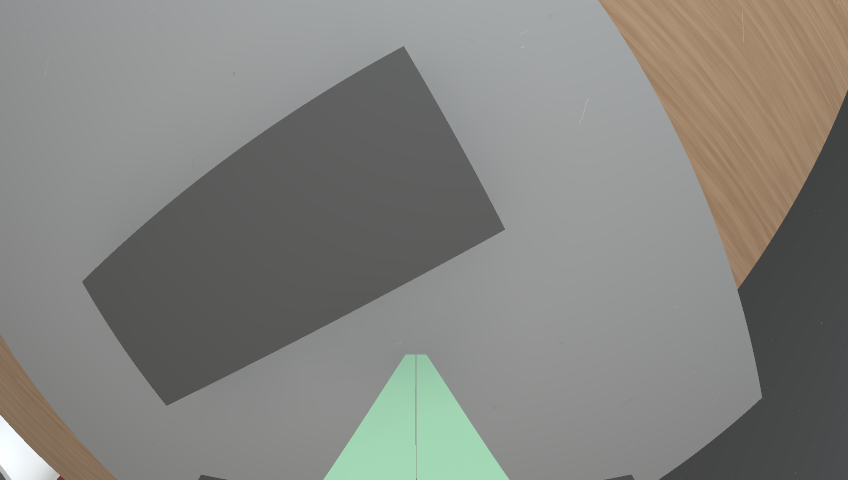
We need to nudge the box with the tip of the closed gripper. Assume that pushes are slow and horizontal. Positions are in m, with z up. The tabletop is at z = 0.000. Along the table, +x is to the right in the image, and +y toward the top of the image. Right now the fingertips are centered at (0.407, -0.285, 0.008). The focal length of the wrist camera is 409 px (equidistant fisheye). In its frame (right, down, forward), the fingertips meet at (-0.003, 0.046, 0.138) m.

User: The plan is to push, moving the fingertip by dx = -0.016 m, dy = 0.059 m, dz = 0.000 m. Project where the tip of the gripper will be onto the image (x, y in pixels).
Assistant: (362, 203)

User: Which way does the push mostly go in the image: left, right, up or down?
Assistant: up

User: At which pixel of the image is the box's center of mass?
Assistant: (260, 251)

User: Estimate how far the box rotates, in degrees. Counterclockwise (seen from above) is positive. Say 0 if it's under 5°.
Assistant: 24

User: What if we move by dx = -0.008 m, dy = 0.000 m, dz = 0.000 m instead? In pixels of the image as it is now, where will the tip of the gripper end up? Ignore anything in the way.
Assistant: (393, 372)
